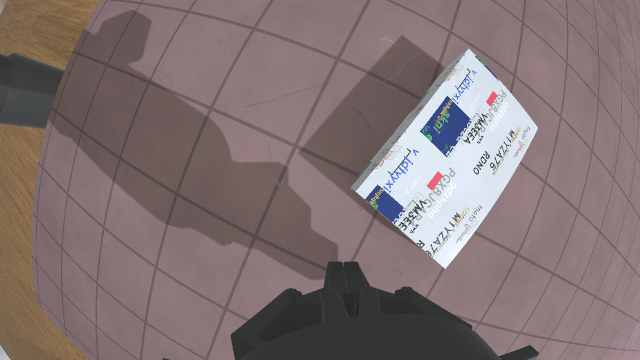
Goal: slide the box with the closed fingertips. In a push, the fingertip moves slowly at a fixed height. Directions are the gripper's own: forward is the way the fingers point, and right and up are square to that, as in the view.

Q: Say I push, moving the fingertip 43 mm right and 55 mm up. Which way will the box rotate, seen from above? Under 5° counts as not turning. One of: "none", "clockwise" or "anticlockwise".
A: none

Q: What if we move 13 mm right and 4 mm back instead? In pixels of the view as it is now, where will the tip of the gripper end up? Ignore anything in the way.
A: (367, 283)

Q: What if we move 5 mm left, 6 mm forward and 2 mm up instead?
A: (332, 273)

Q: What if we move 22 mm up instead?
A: (343, 240)

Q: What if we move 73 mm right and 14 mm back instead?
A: (476, 280)

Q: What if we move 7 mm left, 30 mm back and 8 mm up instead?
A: (331, 292)
